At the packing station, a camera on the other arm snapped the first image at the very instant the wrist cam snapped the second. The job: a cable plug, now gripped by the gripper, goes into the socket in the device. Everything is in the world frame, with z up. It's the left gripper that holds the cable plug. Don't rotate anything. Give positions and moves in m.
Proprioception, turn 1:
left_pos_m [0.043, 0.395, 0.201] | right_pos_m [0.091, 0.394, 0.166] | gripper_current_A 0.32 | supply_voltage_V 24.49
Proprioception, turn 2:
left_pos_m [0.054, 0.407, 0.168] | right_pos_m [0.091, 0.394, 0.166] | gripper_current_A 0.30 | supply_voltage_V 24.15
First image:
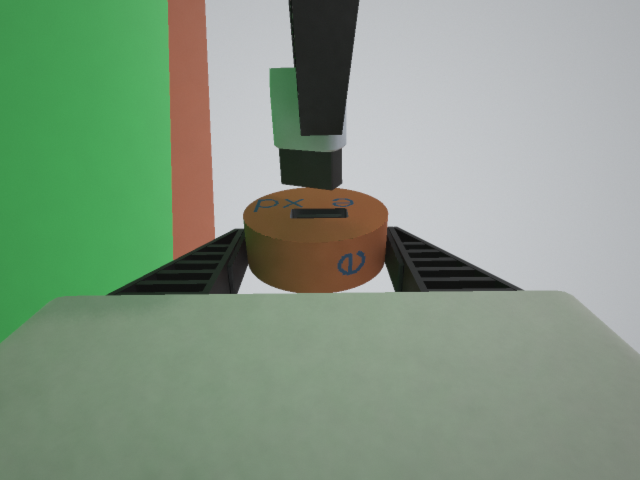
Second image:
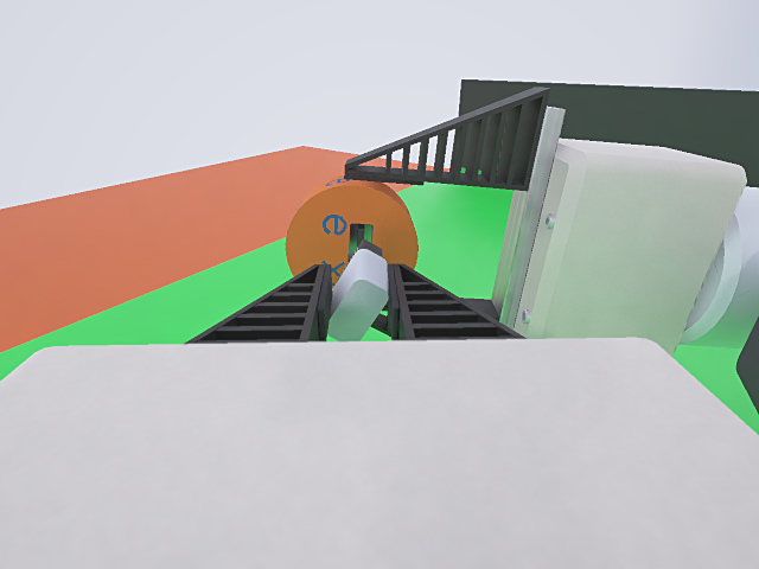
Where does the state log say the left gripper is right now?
[0.054, 0.407, 0.168]
